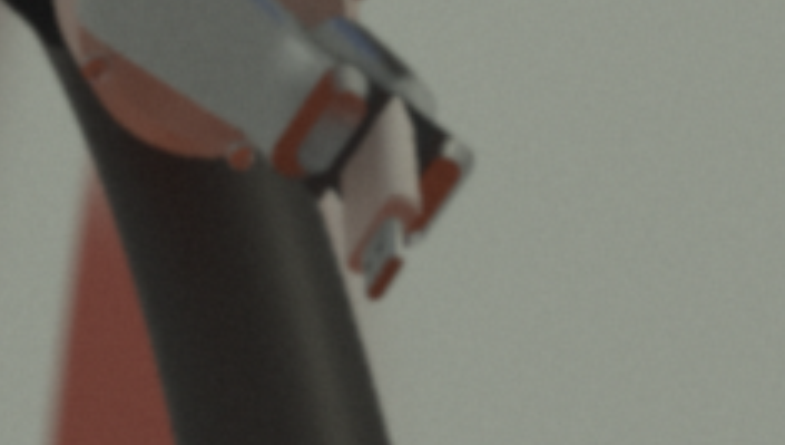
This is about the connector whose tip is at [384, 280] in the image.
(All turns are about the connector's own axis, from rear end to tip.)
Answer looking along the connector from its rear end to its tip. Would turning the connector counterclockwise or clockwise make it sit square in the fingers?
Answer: Counterclockwise

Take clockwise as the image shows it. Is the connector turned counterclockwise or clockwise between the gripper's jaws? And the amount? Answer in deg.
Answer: Counterclockwise, 18 deg

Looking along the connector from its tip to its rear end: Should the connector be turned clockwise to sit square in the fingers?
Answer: Yes

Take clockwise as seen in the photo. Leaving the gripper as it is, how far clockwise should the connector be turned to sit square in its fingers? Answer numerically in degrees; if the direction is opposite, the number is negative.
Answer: +18
